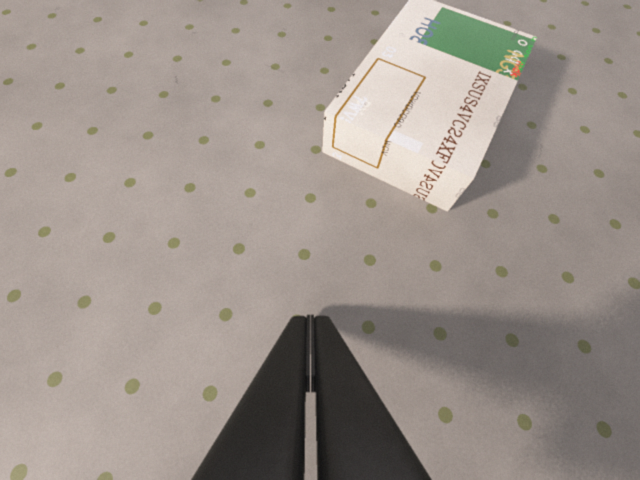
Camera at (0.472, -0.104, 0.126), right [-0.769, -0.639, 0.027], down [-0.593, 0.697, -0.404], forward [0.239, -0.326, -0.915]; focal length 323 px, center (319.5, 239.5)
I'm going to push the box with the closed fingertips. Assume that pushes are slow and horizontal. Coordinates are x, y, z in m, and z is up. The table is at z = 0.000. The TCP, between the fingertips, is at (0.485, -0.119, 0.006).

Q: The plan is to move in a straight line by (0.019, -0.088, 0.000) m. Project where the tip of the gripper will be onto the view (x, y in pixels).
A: (401, 149)

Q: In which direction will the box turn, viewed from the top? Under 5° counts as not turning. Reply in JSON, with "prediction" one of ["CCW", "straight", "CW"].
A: {"prediction": "straight"}
